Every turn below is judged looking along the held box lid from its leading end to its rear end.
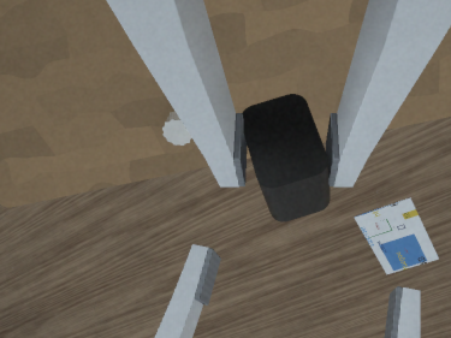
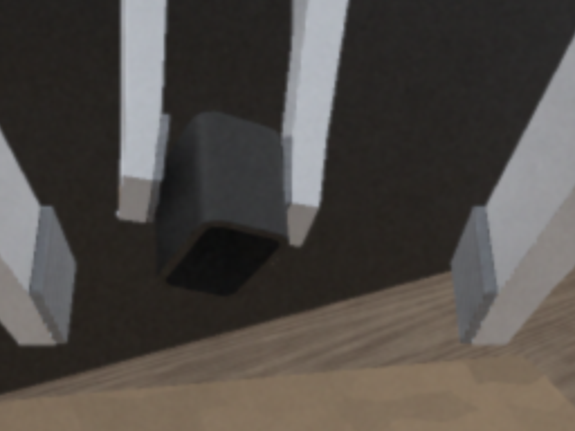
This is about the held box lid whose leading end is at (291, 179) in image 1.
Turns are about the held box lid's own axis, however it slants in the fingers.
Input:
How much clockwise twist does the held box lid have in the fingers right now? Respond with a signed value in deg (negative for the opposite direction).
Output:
16
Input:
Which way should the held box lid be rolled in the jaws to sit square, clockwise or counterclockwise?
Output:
Counterclockwise
